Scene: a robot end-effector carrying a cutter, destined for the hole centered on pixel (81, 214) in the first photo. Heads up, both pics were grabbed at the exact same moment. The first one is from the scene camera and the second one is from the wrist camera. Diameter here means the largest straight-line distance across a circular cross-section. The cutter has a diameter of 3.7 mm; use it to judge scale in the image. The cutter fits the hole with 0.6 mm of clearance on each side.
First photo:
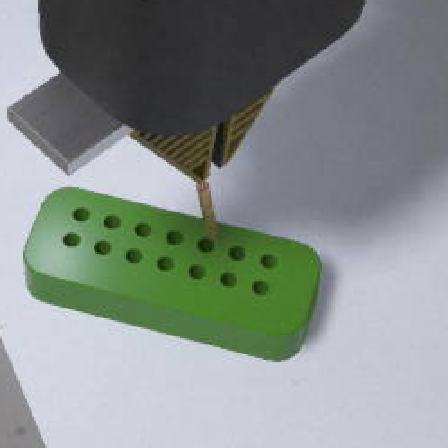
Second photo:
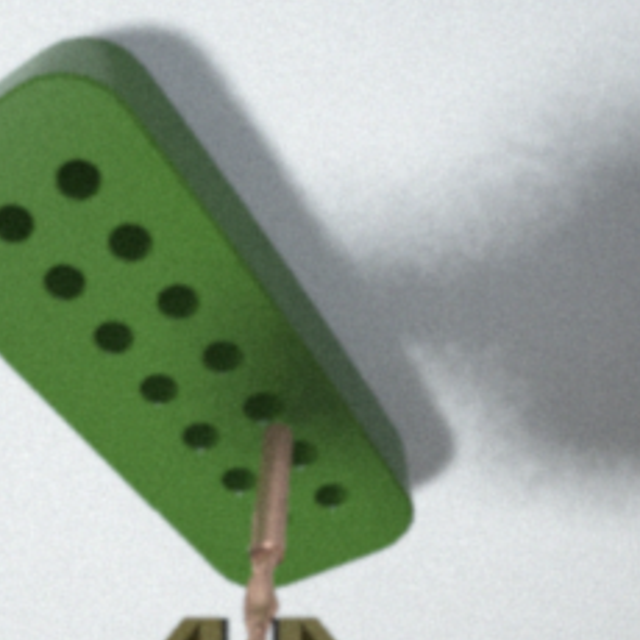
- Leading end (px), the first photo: (212, 235)
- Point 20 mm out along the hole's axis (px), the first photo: (80, 174)
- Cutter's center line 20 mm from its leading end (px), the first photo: (203, 192)
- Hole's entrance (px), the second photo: (78, 180)
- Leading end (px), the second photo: (278, 434)
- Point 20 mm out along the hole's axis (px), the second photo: (41, 276)
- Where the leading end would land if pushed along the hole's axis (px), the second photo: (277, 412)
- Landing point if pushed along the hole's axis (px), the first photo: (212, 243)
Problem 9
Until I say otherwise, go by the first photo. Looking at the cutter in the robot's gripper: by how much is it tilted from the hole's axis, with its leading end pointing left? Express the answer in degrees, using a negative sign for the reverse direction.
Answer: -9
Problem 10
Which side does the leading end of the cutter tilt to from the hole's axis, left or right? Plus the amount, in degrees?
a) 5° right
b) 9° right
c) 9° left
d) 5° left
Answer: b
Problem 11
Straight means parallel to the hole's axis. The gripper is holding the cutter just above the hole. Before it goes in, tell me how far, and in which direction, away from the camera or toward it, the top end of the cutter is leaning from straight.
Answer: 3 degrees, away from the camera
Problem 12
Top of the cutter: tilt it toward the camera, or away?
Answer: Toward
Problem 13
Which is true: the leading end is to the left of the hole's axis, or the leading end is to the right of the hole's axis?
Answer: Right
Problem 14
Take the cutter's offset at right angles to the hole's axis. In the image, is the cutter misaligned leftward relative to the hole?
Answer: No
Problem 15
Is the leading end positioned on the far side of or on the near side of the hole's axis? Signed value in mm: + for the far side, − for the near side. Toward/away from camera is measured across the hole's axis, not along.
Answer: -9.7
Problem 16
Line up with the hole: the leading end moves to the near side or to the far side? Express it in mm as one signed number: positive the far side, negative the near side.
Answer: +9.7
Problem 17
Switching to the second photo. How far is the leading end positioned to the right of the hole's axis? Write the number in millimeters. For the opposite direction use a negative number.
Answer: +26.0
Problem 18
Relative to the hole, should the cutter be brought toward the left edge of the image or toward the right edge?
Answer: It should be brought toward the left edge.
